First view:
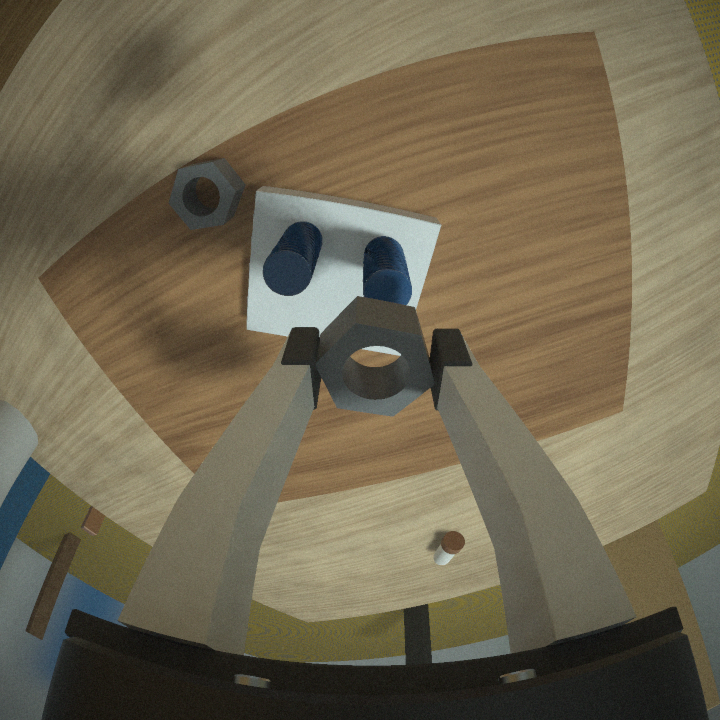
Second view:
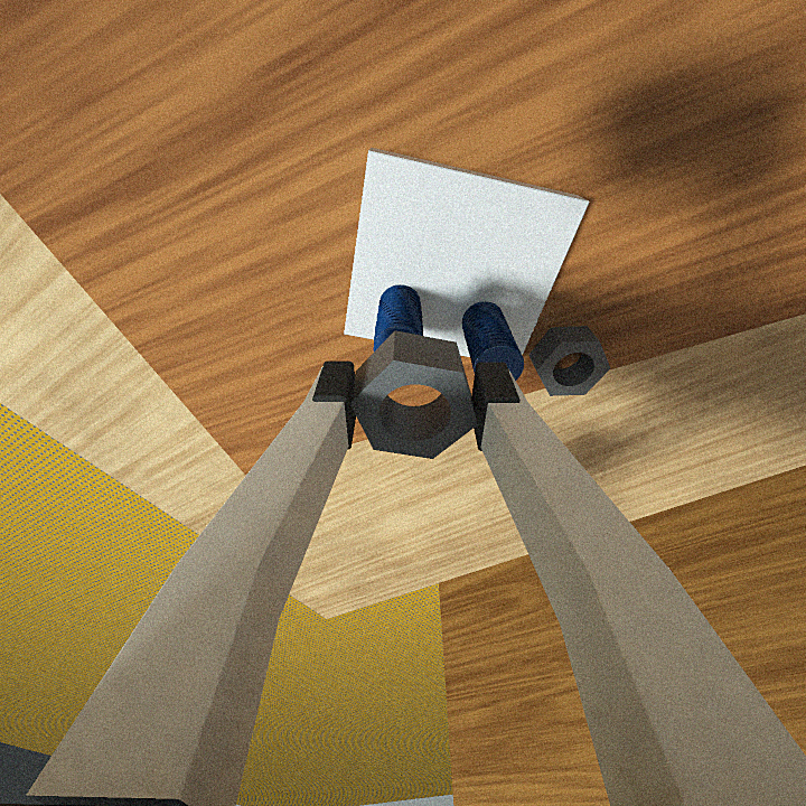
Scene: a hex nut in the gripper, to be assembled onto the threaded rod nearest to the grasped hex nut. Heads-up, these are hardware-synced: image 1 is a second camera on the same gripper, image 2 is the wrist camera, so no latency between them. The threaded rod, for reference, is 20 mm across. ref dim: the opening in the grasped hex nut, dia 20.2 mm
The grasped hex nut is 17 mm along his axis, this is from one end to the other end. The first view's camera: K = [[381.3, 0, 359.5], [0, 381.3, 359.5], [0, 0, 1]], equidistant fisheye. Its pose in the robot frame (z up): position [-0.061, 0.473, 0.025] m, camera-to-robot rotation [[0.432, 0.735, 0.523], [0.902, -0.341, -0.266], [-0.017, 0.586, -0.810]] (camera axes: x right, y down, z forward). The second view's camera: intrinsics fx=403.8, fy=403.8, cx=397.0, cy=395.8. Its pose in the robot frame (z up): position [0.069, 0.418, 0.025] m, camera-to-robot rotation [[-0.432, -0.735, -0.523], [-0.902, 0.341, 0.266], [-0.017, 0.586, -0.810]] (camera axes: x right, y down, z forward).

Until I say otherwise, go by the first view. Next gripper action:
Move the hex nut 5.7 mm right and 4.6 mm toward the camera. Then push it straight on.
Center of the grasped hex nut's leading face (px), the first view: (375, 342)
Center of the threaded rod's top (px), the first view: (387, 292)
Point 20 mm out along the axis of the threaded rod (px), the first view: (390, 317)
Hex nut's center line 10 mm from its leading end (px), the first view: (375, 360)
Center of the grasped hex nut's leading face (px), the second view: (413, 380)
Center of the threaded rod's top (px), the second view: (398, 350)
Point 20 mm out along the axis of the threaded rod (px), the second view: (397, 379)
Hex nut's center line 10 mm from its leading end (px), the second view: (414, 399)
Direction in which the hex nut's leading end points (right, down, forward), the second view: [0.02, -0.59, 0.81]
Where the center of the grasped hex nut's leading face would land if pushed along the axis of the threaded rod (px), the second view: (412, 338)
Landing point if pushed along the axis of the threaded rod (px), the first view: (374, 303)
